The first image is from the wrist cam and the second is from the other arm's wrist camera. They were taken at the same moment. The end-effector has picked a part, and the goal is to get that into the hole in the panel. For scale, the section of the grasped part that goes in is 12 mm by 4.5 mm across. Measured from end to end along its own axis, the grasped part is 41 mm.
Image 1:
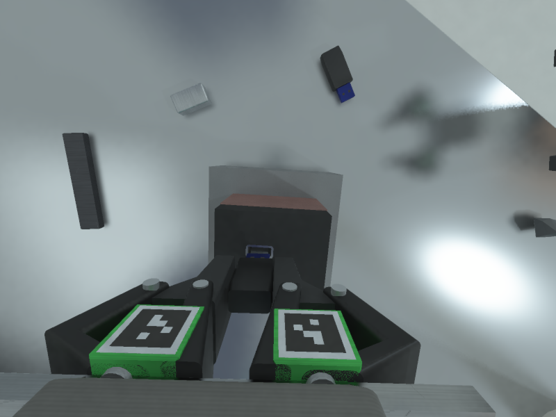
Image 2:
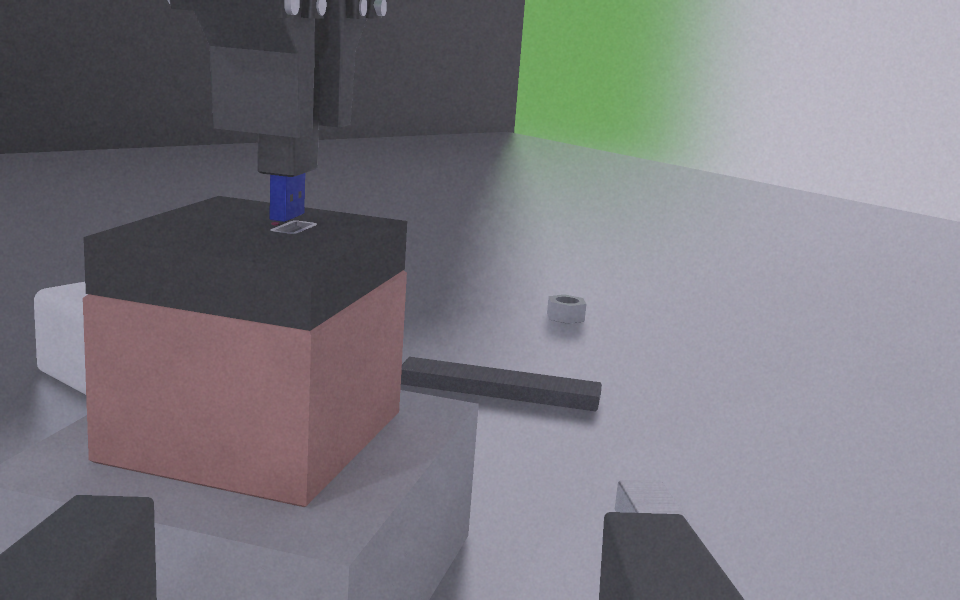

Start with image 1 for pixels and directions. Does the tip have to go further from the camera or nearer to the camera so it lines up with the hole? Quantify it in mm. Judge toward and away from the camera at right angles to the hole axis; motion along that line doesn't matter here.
nearer, 2.2 mm
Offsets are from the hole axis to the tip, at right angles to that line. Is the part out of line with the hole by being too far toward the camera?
No
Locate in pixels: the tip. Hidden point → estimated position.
x=258, y=257
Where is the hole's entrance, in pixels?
x=259, y=251
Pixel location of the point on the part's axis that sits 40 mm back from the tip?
x=249, y=300
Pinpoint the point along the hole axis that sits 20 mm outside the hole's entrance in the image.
x=256, y=268
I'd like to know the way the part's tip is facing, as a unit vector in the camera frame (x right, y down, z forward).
[0.00, -0.20, 0.98]
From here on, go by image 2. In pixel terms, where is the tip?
x=287, y=216
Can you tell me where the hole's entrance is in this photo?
x=294, y=227
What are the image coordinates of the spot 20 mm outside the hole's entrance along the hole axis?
x=296, y=149
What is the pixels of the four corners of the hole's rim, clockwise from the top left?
x=274, y=230, x=295, y=221, x=313, y=223, x=292, y=233
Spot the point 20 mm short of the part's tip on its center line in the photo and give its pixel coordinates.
x=288, y=139
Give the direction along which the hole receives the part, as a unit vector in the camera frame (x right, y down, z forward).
[-0.07, 0.96, 0.28]
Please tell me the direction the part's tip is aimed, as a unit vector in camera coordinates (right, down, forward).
[-0.07, 0.96, 0.28]
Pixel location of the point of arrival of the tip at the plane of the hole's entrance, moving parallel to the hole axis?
x=287, y=225
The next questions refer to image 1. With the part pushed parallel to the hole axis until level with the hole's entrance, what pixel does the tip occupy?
x=258, y=255
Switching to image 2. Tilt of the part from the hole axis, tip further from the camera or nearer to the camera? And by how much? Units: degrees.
0°
